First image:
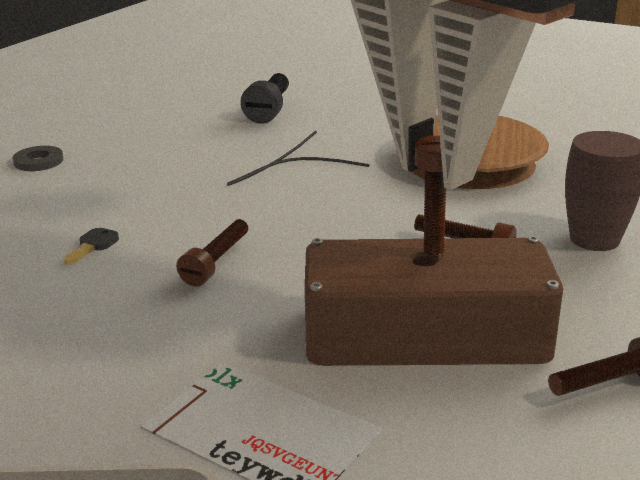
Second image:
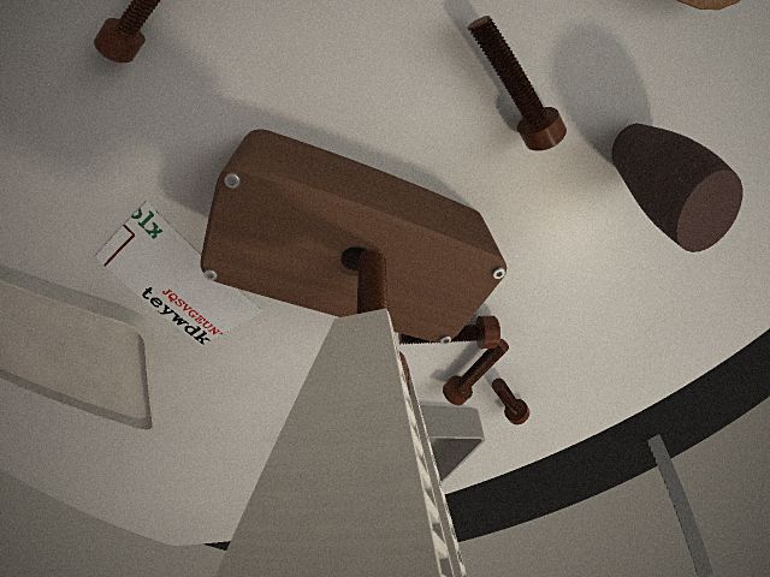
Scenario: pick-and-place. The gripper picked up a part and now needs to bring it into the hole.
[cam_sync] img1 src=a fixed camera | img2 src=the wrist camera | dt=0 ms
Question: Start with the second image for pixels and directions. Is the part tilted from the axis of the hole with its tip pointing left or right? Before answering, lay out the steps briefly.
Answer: Tip at [372, 259]
20 mm back along its center line: [372, 297]
If it were straight, that would be at [375, 296]
The difference has a component of 3.0 px left
At about 3.07 px/mm, that's 3.0 / 3.07 = 1.0 mm
Its tail end leans asin(1.0 / 20) = 3° that way, so its tip points right
=> Right

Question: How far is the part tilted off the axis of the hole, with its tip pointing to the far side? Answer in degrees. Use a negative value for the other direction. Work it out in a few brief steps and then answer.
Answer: Tip at [372, 259]
20 mm back along its center line: [372, 297]
If it were straight, that would be at [375, 296]
The difference has a component of 1.4 px to the far side
At about 2.26 px/mm, that's 1.4 / 2.26 = 0.6 mm
Its tail end leans asin(0.6 / 20) = 2° that way, so its tip points to the near side
=> -2

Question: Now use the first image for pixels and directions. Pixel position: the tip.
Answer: [433, 251]

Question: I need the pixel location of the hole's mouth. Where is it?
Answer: [424, 259]

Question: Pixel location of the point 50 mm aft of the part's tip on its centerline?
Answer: [436, 156]

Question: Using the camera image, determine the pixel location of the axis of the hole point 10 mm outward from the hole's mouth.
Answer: [425, 240]

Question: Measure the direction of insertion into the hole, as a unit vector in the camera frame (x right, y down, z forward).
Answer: [0.01, 0.88, 0.47]

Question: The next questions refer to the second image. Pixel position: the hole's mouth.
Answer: [355, 261]

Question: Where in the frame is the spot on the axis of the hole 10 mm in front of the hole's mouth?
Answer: [355, 278]

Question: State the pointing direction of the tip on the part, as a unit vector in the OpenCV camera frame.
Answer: [-0.03, -0.68, 0.73]

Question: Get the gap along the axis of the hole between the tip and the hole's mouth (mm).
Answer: 1.6 mm

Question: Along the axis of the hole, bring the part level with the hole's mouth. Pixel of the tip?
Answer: [371, 256]

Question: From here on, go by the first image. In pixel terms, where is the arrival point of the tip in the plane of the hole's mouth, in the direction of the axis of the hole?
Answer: [433, 254]

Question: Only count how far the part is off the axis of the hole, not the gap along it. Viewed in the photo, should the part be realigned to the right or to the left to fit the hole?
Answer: Left

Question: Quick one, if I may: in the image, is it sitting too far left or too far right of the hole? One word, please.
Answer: right
